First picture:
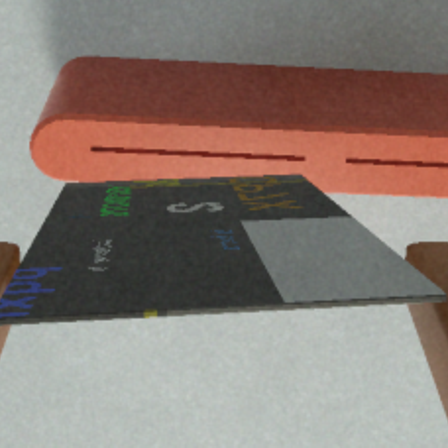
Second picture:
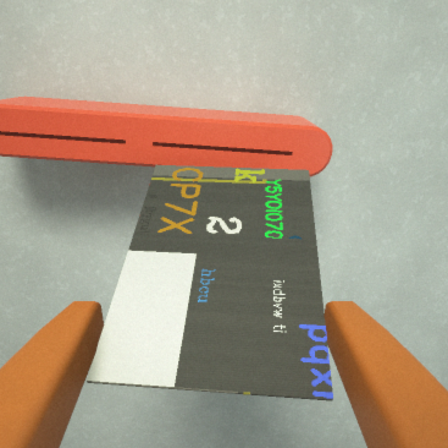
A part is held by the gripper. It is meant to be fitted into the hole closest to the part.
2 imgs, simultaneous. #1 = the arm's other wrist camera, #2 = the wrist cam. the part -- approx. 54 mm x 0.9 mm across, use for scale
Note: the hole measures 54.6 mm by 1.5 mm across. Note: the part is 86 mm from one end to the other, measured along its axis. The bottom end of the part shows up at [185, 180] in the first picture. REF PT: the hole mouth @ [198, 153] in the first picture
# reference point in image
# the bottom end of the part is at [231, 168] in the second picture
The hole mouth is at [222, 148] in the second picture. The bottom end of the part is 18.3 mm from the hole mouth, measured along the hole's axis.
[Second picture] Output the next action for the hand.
Swing the part's back end 4.0 degrees to the right and 20.8 degrees toward the top of the picture, pivoting on its tip. Turn it 3.6 degrees clockwise, as seen from its back end. Move the part 3.2 mm to the left and 3.5 mm toward the top of the picture. Then guide it straight in.
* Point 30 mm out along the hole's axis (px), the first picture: [199, 223]
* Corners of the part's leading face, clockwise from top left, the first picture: [72, 182], [295, 174], [295, 178], [72, 186]
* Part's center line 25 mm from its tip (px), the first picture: [191, 202]
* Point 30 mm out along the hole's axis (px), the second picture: [222, 164]
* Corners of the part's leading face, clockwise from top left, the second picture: [159, 164], [304, 169], [304, 171], [160, 166]
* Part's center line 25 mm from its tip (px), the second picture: [226, 213]
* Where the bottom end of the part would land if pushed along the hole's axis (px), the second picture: [230, 158]
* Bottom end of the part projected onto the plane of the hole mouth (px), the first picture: [186, 141]

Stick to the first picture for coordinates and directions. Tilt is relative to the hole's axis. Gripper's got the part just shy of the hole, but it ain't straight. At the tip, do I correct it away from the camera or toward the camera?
Toward

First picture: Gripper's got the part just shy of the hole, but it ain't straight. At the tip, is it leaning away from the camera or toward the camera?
Away
